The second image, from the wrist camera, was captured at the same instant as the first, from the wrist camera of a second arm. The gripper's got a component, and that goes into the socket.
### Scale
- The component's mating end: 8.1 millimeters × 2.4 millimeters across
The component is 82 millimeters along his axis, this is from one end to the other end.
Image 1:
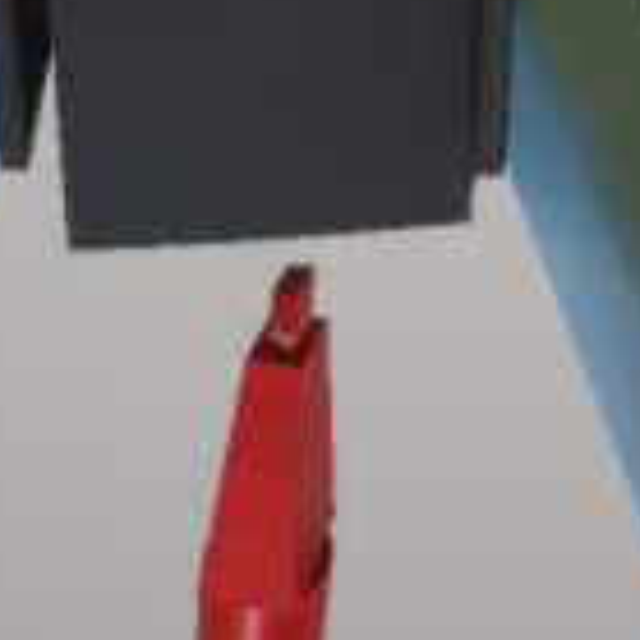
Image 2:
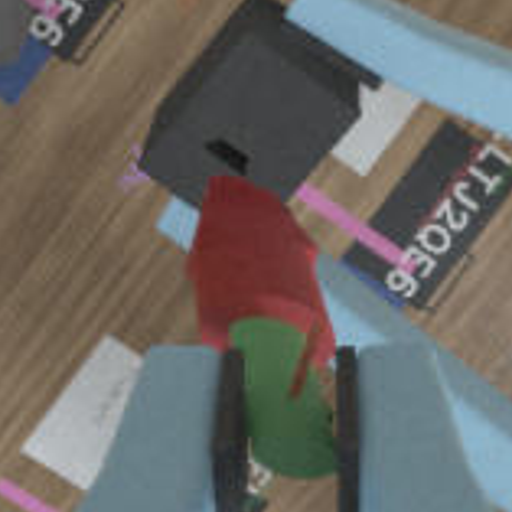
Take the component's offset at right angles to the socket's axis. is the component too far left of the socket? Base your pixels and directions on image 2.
no

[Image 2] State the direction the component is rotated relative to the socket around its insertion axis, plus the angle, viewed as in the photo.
counterclockwise, 20°

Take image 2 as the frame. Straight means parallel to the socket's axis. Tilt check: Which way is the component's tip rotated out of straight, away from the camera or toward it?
The tip is rotated 3° away from the camera.

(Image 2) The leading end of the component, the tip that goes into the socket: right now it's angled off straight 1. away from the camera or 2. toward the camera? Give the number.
1

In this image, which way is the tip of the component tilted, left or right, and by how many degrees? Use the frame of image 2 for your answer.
Left, 8 degrees

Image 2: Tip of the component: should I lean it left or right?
Right.

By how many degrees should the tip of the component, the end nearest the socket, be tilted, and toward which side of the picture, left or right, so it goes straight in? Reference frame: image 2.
8° to the right
